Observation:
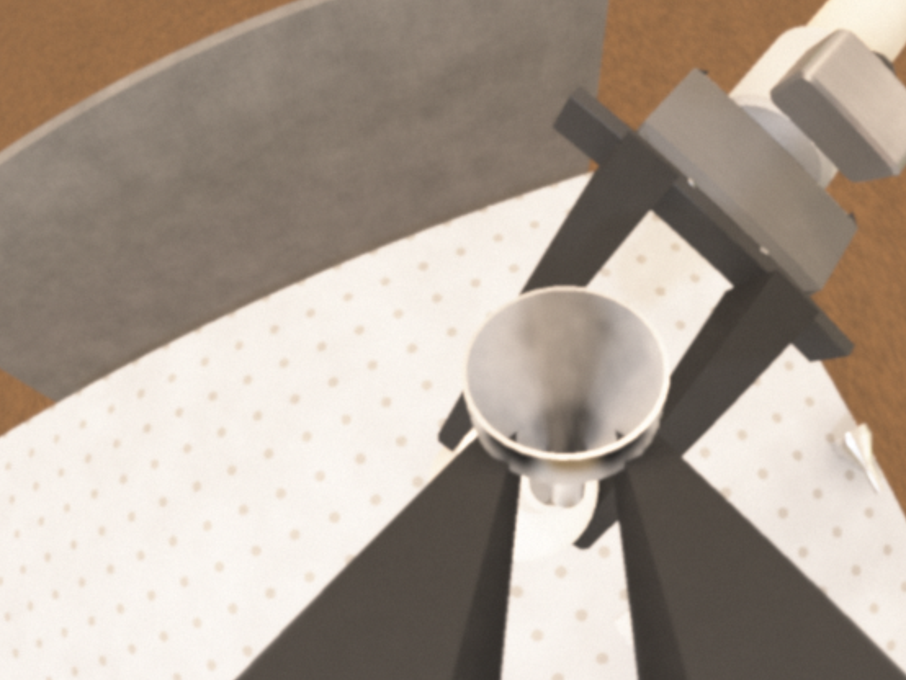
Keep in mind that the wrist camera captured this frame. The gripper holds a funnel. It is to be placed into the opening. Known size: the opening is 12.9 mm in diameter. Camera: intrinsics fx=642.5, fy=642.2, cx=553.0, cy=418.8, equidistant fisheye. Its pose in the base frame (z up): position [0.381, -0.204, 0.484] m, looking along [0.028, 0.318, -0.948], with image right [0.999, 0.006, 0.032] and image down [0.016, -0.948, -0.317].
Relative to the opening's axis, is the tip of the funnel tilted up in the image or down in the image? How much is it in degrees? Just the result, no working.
Down, 24°
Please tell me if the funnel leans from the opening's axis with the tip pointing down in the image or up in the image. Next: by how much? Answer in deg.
Down, 24°
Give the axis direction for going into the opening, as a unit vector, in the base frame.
[-0.30, 0.17, -0.94]
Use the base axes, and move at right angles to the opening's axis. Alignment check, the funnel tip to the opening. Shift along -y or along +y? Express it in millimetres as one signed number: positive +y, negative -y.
2.8
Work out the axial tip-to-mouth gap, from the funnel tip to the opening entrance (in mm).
5.9 mm
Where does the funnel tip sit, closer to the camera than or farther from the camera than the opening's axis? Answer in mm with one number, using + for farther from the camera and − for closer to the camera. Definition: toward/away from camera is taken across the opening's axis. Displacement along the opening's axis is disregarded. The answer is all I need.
1.5
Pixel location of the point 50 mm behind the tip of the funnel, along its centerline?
(565, 382)
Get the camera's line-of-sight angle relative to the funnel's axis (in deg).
23°
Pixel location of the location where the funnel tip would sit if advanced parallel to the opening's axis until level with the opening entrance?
(559, 492)
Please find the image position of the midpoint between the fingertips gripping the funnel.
(566, 441)
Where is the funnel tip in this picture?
(567, 492)
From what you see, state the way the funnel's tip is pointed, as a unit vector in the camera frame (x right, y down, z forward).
[0.02, 0.50, 0.87]
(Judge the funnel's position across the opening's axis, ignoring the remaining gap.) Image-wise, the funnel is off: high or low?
Low
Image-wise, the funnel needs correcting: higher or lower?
Higher
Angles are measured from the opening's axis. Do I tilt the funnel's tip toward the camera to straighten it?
Yes.
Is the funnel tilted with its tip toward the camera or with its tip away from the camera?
It's tilted 19° with its tip away from the camera.
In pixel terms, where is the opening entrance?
(552, 481)
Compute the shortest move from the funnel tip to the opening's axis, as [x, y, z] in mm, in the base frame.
[-1.8, 2.8, 1.1]
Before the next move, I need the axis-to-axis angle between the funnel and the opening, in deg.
30°
